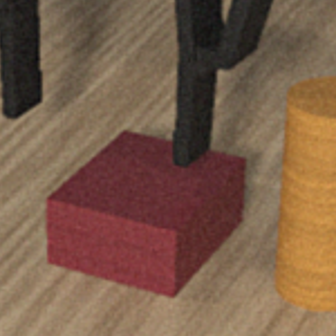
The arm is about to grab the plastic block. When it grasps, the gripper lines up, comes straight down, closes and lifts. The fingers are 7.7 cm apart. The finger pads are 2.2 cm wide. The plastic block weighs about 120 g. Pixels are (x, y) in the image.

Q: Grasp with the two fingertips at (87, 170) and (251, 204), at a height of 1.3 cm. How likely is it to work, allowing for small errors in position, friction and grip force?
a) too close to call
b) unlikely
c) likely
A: c
